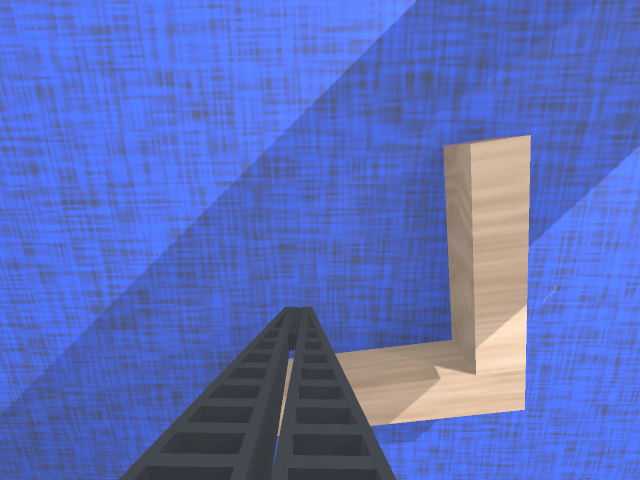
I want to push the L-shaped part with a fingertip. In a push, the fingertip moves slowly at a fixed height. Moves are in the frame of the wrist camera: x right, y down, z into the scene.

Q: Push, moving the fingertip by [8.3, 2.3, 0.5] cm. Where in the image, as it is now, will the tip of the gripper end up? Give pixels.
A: [501, 367]

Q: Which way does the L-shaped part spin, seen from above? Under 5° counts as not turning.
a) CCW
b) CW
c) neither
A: c
